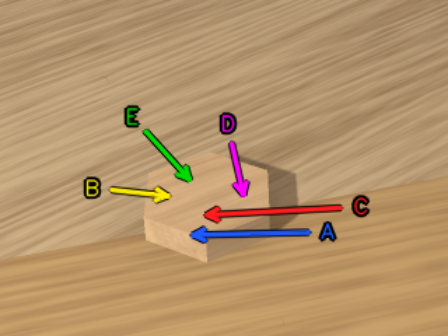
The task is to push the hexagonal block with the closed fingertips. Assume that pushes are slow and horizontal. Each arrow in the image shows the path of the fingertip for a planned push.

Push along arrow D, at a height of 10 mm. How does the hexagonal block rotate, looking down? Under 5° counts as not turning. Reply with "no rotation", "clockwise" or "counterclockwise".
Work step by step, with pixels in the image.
The push goes from [231, 143] to [243, 194].
In the image, it goes mostly down.
The center of mass is at [208, 204]. Projected to the push's height, it's at [207, 200].
The push's line passes right of the center of mass.
Pushing down, right of the center of mass, turns it clockwise.
Answer: clockwise
